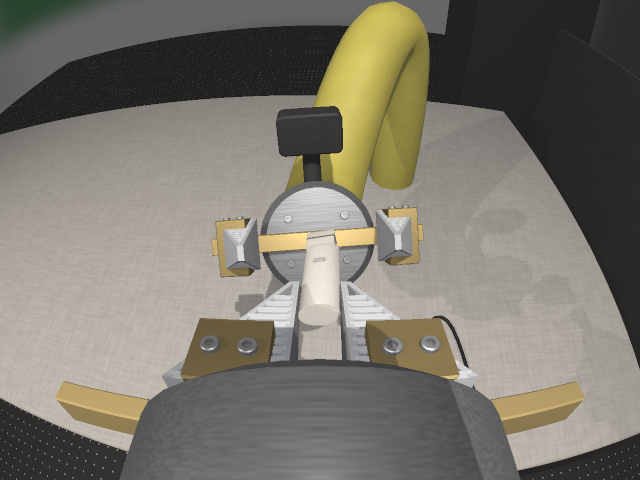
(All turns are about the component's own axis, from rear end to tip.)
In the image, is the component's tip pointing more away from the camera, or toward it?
Away

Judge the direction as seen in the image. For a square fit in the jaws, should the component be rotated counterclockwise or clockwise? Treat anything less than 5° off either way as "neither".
Clockwise

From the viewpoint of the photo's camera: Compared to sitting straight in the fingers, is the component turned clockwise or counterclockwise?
Counterclockwise

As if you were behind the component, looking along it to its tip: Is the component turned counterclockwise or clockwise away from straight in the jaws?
Counterclockwise
